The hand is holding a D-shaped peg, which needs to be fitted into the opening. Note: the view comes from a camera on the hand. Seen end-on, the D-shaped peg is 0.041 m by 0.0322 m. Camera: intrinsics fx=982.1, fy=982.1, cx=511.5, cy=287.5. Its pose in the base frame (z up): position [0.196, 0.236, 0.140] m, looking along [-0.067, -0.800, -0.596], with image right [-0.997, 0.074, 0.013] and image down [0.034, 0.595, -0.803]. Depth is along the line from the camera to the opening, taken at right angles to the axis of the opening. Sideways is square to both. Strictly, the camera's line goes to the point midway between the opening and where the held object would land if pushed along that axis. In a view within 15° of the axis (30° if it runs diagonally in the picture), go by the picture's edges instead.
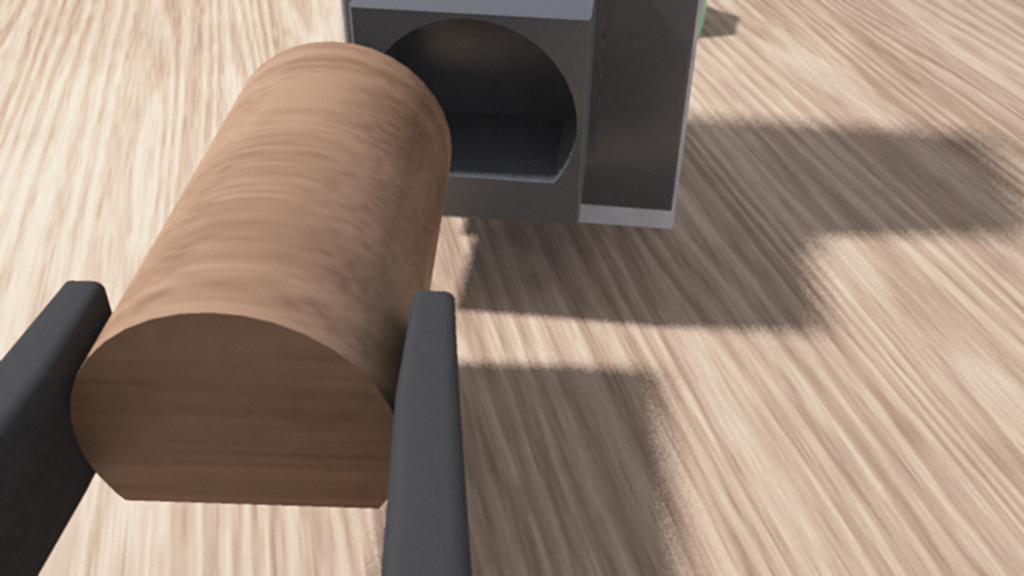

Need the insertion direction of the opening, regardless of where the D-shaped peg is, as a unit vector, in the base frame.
[-0.19, -0.98, 0.00]

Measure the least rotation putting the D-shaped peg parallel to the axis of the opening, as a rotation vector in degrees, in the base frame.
[0, 0, -5]

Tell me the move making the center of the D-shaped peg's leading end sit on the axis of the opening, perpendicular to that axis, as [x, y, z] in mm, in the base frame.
[-21.2, 4.1, -2.2]

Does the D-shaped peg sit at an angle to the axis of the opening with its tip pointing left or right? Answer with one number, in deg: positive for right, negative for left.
-5

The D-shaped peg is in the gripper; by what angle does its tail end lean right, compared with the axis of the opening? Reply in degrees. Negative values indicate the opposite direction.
+5
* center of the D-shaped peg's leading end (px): (342,145)
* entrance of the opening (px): (470,122)
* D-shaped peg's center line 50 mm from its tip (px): (285,308)
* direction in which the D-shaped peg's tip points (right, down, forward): [0.03, -0.60, 0.80]
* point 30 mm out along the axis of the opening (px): (444,199)
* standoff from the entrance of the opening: 16.9 mm
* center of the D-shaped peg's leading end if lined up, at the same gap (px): (456,163)
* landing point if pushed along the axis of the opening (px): (364,105)
